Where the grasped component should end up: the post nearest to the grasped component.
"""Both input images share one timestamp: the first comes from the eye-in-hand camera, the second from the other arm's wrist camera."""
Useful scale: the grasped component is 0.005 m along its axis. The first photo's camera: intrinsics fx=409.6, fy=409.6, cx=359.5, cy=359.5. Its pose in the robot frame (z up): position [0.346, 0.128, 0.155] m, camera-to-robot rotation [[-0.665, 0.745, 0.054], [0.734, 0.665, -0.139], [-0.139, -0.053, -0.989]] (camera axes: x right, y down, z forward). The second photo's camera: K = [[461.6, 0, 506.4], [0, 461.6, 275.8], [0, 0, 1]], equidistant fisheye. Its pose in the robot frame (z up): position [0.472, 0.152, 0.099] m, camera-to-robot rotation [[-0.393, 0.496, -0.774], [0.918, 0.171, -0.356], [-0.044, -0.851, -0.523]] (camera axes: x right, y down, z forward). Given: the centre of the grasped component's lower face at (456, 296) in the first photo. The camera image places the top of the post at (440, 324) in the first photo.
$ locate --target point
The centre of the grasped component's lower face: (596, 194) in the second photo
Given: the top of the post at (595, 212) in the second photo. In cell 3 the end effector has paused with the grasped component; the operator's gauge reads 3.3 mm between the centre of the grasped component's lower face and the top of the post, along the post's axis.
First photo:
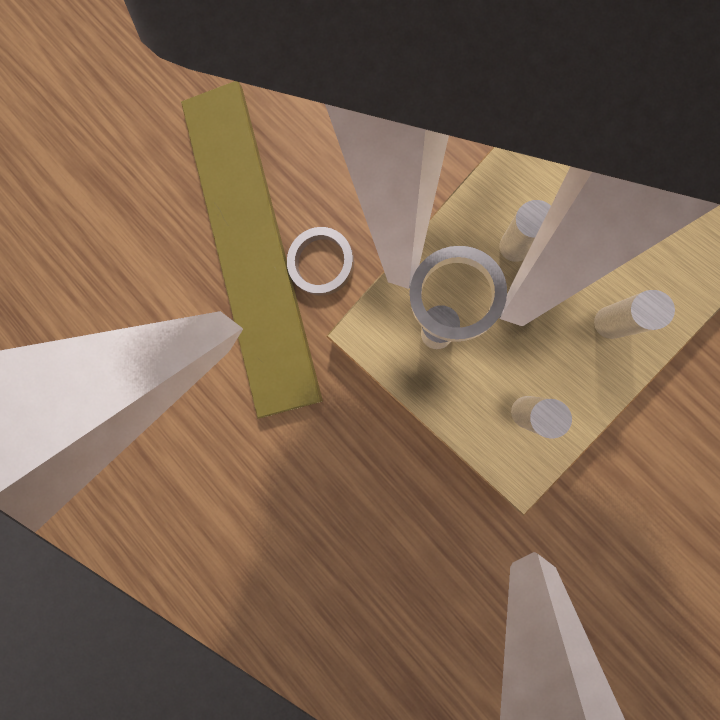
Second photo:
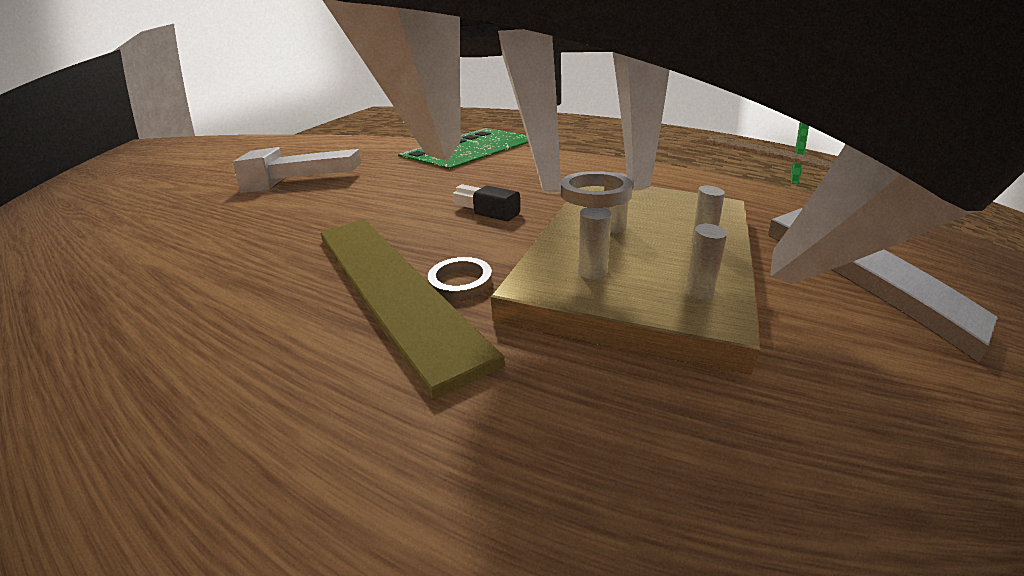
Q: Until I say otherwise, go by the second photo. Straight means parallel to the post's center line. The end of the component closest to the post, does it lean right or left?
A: It leans right.
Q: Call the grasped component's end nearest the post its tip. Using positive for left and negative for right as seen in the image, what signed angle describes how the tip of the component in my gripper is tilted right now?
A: -2°
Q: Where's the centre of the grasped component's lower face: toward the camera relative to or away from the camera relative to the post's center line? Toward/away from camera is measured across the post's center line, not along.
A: away
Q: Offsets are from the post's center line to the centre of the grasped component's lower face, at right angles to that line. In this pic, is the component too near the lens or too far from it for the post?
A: Too far
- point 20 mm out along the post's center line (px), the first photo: (445, 312)
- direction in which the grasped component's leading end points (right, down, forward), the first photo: [0.15, 0.09, 0.98]
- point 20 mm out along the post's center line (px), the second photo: (597, 156)
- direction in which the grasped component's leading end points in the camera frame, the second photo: [0.07, 0.86, 0.50]
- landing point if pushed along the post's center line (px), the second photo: (595, 203)
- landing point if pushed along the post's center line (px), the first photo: (455, 298)
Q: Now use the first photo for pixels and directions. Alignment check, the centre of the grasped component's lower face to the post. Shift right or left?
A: left
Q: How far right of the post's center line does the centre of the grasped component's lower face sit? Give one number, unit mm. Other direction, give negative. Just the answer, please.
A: 4.1
